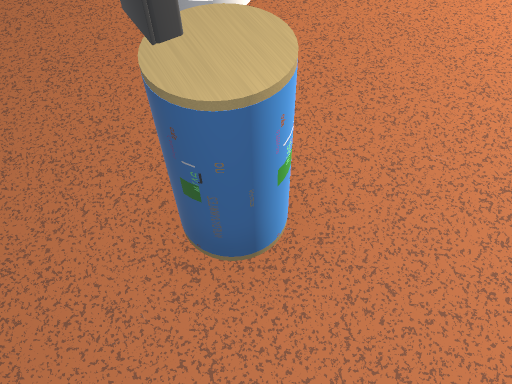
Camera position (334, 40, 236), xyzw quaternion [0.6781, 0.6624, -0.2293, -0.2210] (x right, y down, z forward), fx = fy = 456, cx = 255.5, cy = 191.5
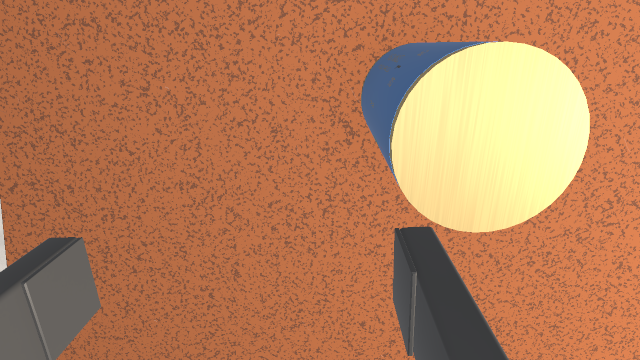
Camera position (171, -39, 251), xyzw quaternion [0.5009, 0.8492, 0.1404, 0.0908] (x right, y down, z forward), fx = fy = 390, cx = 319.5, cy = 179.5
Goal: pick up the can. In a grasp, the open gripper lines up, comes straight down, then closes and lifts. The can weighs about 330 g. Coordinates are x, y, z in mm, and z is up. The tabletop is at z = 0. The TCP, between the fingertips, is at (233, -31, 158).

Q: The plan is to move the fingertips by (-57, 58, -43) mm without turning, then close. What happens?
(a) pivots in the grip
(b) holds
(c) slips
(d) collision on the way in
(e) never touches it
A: b
